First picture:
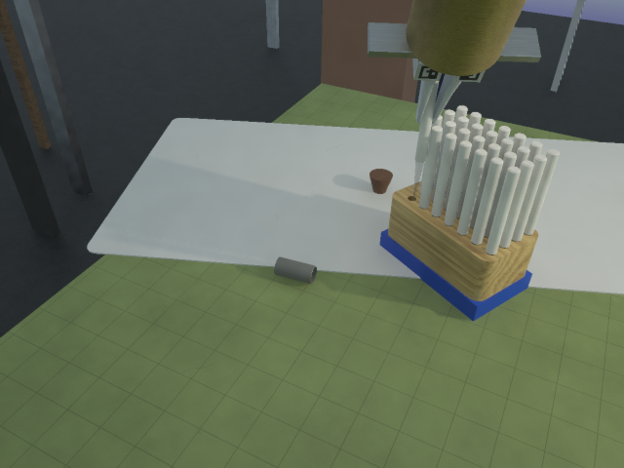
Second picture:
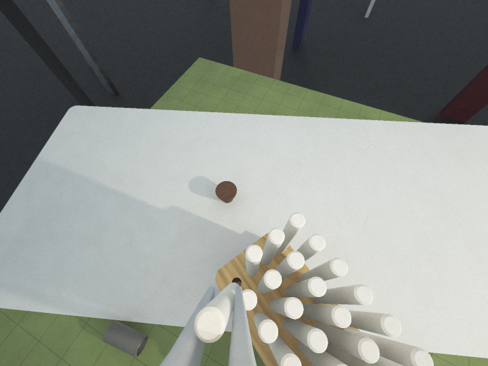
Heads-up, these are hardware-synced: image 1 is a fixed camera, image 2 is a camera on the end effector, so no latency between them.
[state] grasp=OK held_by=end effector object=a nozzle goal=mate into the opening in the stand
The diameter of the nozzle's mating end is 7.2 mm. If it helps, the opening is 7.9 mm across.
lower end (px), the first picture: [414, 197]
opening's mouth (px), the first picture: [412, 198]
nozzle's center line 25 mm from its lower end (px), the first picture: [417, 175]
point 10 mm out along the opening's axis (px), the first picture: [413, 189]
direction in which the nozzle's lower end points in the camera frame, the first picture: [0.02, 0.68, 0.73]
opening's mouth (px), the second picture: [236, 282]
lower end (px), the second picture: [238, 283]
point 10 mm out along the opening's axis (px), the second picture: [236, 281]
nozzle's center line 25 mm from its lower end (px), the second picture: [235, 286]
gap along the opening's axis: 2.0 mm
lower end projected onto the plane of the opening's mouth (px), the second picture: [238, 283]
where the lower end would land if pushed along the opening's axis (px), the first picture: [413, 198]

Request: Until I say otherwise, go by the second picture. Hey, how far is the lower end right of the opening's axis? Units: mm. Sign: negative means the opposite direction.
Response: 1.4

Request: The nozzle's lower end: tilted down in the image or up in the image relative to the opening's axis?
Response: up

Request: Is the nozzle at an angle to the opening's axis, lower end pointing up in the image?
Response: yes

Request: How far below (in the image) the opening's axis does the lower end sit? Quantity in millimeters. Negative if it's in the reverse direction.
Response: 0.5
